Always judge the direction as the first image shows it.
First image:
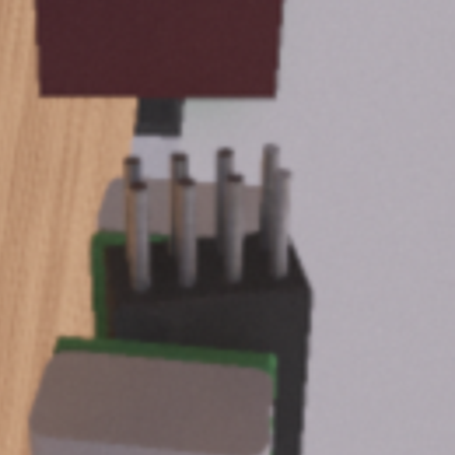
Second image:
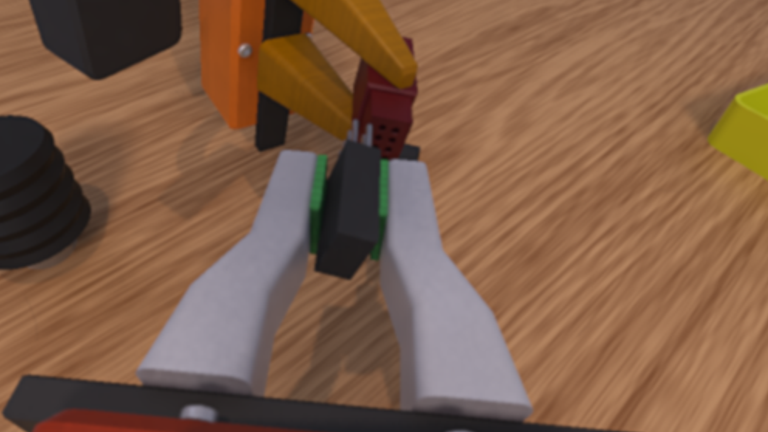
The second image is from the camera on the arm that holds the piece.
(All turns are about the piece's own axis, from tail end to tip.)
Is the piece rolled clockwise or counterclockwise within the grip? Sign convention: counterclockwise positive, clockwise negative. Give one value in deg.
17
